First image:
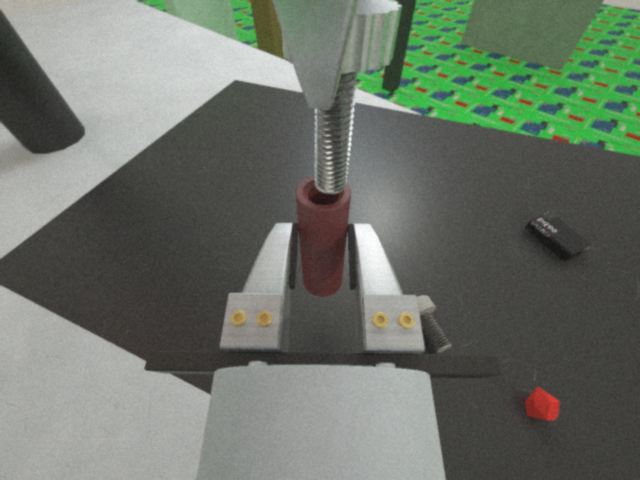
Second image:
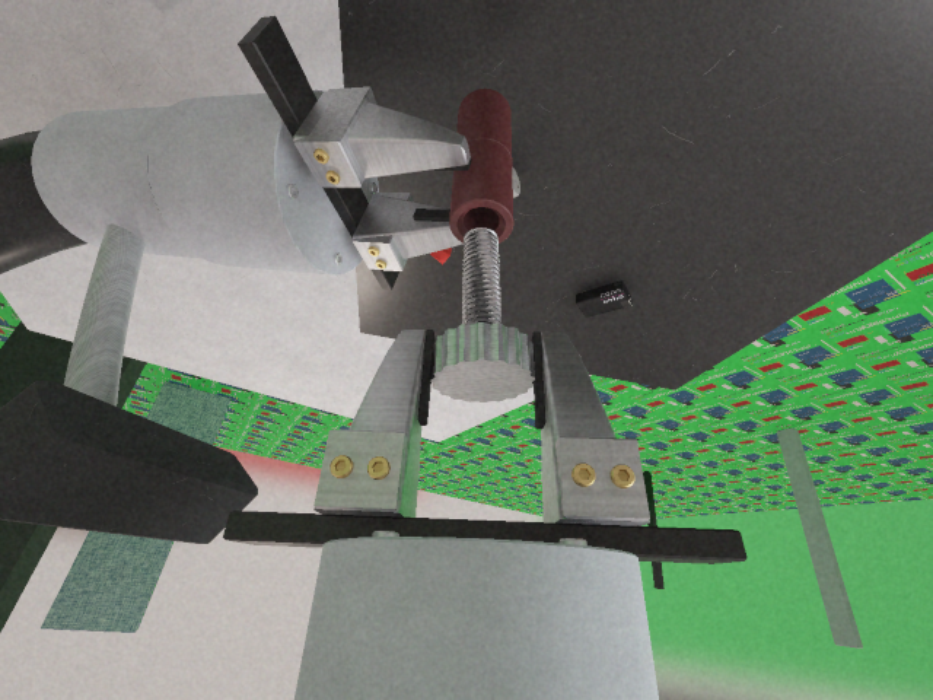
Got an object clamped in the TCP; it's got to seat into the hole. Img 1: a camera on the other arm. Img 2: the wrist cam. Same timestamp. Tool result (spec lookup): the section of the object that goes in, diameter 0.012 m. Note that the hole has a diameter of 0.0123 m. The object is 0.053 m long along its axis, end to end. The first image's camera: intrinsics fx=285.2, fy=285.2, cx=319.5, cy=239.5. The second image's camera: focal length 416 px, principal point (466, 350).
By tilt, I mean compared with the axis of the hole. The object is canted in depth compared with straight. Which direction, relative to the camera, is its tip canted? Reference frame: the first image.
Toward the camera
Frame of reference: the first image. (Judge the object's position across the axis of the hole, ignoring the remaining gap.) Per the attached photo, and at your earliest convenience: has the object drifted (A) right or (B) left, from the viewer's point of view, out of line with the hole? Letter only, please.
A
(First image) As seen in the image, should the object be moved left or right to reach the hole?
Left
